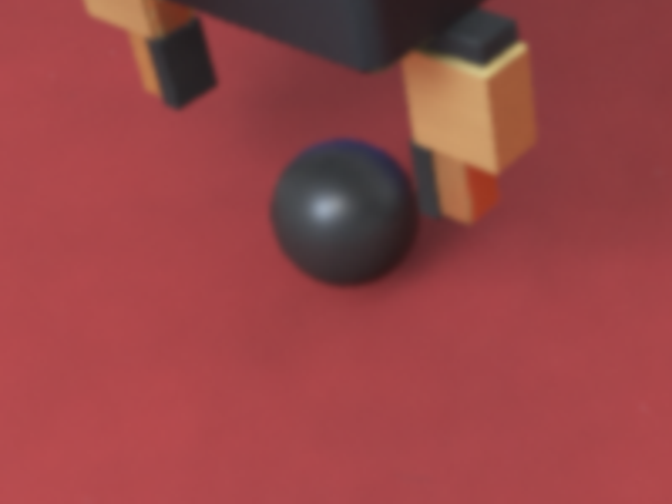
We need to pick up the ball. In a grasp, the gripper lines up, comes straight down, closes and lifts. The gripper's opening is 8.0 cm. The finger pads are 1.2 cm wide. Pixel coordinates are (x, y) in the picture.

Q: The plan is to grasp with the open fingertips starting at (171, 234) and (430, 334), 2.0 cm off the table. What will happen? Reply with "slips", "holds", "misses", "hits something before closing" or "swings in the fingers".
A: misses
